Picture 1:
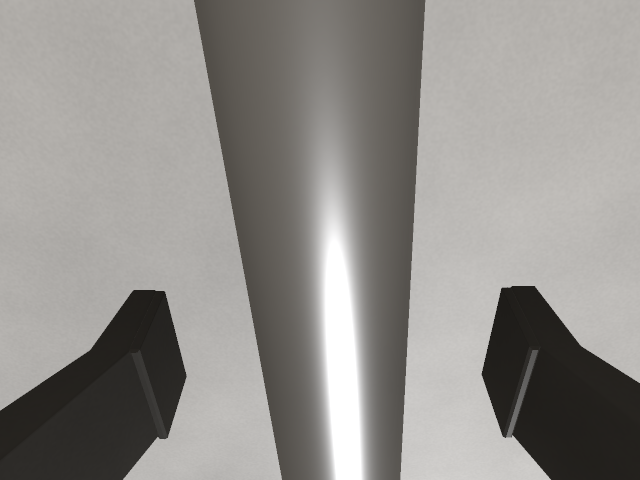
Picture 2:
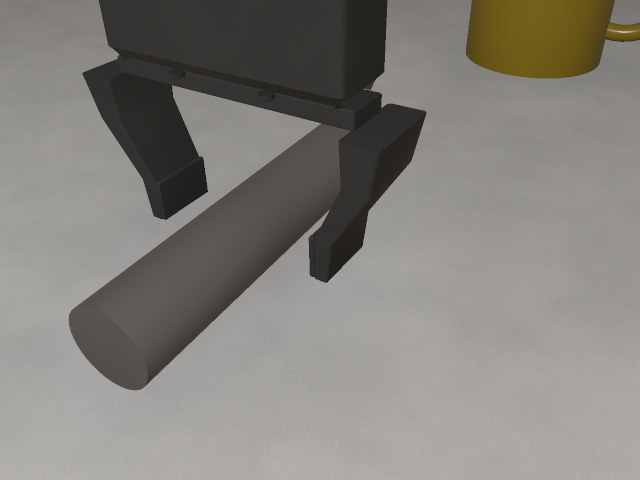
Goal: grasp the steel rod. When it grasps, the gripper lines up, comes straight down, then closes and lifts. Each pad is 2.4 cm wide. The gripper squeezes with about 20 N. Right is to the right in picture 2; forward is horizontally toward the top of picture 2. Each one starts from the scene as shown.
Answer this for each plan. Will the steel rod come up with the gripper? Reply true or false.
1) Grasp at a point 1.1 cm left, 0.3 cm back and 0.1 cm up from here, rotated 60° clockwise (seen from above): false
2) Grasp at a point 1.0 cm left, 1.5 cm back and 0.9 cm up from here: false
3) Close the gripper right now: true
